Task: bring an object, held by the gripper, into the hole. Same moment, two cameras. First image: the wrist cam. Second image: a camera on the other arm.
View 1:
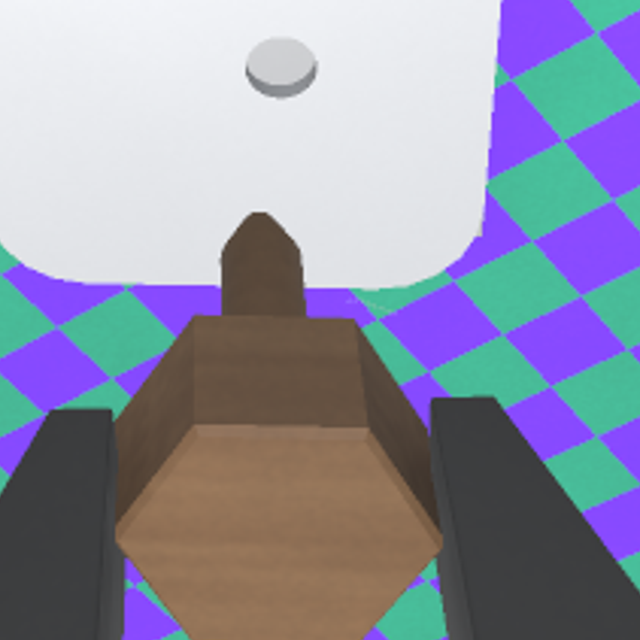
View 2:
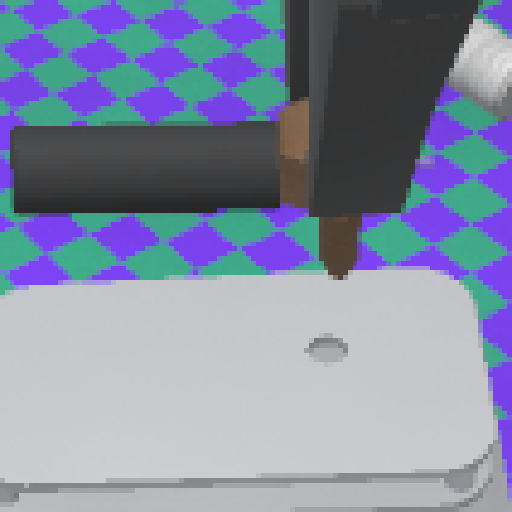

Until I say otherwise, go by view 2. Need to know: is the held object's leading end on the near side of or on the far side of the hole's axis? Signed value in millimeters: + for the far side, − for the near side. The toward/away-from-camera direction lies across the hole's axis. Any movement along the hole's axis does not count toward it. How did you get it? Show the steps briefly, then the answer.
View 2: tip at [338, 273], hole at [327, 349]
View 1: tip at [259, 226], hole at [281, 67]
Let g be the gap along the axis, d the offset away from view 2's camera, and s the offset to the right in view 2
s ≈ 1.6 mm
In view 2 it looks 12.6 mm out along the axis: 0.72 g + 0.7 d = 12.6
In view 1 it looks -3.0 mm across the axis (right is positive): 0.98 d - 0.18 s = -3.0
Solving: g = 20.2 mm, d = -2.8 mm
=> -2.8

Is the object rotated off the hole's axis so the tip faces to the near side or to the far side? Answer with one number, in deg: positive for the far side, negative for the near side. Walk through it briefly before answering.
Tip at [338, 273]
10 mm back along its center line: [340, 227]
If it were straight, that would be at [340, 227]
The difference has a component of 0.0 px to the near side
At about 4.06 px/mm, that's 0.0 / 4.06 = 0.0 mm
Its tail end leans asin(0.0 / 10) = 0° that way
=> 0

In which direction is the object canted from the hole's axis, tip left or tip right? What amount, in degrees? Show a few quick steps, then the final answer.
Tip at [338, 273]
10 mm back along its center line: [340, 227]
If it were straight, that would be at [340, 227]
The difference has a component of 0.0 px right
At about 6.32 px/mm, that's 0.0 / 6.32 = 0.0 mm
Its tail end leans asin(0.0 / 10) = 0° that way
=> 0°

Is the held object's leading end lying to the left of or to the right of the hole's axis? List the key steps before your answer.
Tip at [338, 273], hole at [327, 349]
Gap along the axis ≈ 20.3 mm
Pushed straight in, it lands at [336, 361]
Its miss has a component of 9.3 px right
Scale that way ≈ 5.88 px/mm
Offset = 9.3 / 5.88 = 1.6 mm
=> right
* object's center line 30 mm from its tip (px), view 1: [277, 543]
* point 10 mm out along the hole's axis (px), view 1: [287, 134]
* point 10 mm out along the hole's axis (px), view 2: [328, 307]
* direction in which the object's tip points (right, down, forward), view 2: [0.12, 0.69, 0.72]
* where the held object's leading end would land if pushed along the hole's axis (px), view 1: [250, 79]
